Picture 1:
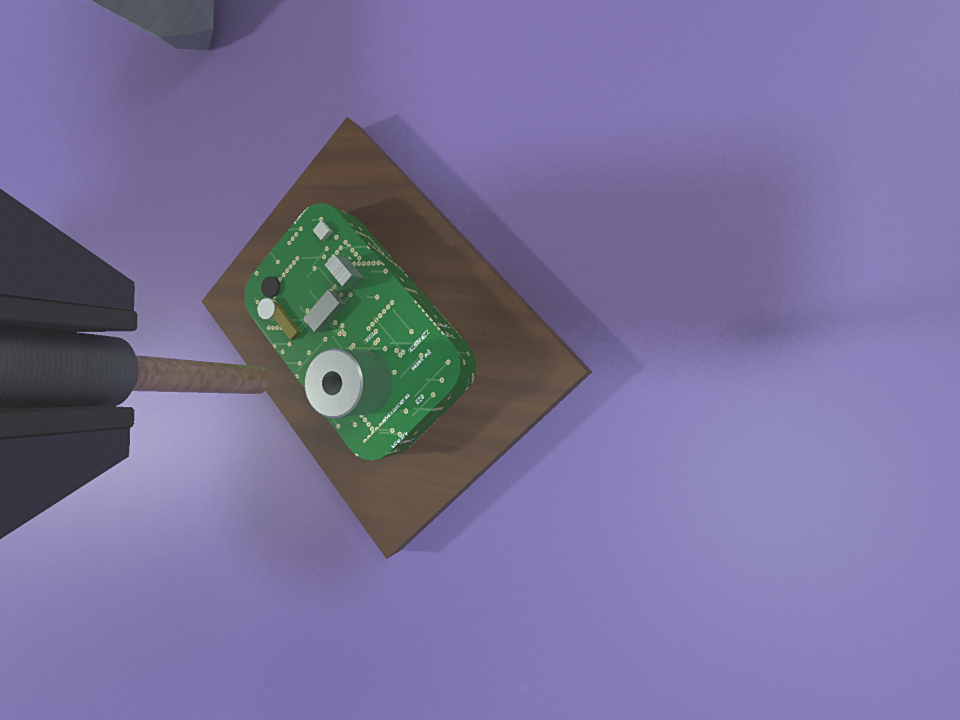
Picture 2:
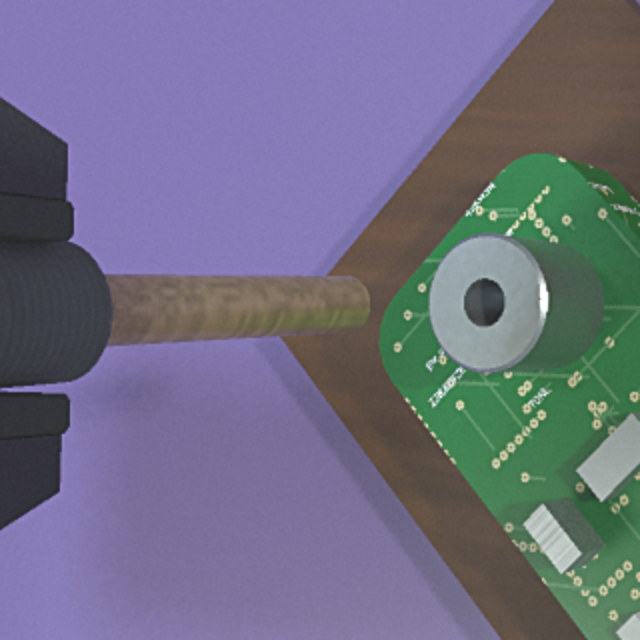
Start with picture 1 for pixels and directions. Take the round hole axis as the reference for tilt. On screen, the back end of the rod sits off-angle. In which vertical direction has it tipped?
Up

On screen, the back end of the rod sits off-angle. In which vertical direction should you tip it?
Down

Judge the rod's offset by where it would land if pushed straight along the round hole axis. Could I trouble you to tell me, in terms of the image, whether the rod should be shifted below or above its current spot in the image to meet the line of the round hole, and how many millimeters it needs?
Below, 0.7 mm

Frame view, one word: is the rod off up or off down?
up

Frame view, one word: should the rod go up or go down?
down
